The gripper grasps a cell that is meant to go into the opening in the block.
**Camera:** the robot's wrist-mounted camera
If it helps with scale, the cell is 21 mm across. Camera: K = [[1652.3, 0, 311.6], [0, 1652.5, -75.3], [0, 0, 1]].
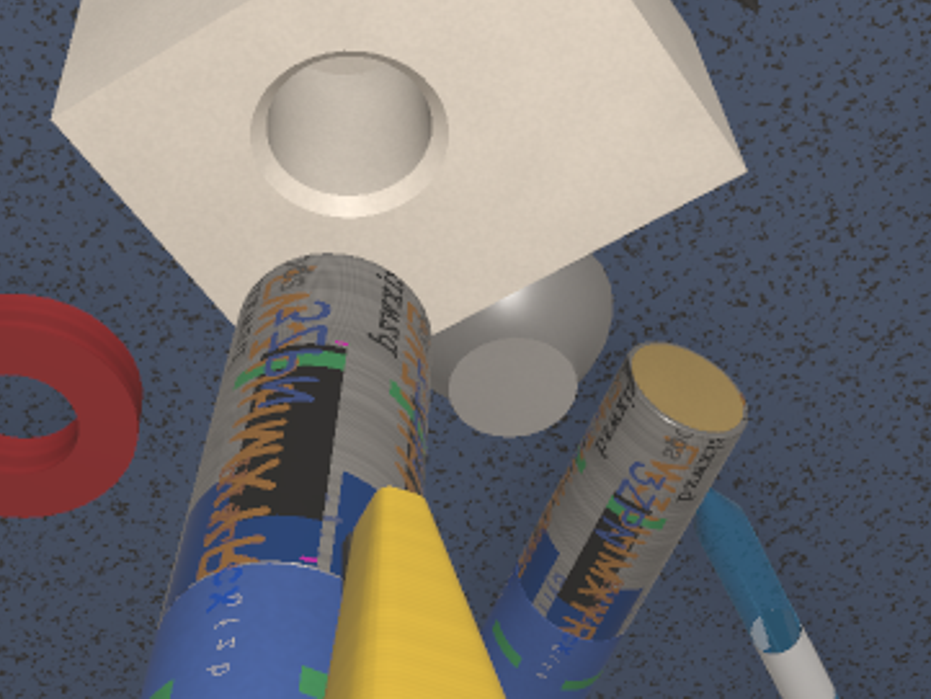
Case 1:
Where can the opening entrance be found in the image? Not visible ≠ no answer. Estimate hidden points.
(349, 136)

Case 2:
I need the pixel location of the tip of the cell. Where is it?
(334, 337)

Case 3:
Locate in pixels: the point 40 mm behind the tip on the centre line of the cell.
(292, 604)

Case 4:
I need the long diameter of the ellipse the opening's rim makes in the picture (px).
167 px

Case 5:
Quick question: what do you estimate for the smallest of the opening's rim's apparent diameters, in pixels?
139 px

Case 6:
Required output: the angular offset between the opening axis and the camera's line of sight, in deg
34°

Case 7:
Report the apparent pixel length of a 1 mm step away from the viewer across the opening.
6.6

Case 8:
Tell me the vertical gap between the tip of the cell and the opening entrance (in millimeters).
38.7 mm

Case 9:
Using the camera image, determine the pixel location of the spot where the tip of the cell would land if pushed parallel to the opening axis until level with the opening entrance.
(331, 135)

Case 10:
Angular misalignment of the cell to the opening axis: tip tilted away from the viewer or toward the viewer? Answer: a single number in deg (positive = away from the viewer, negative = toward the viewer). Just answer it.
7

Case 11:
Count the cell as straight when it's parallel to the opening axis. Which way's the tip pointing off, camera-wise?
Away from the camera.

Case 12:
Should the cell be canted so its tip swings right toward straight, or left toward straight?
Left

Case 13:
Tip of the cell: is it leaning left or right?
Right.

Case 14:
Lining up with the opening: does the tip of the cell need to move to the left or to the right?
right

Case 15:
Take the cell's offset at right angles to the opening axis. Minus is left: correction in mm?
2.4 mm
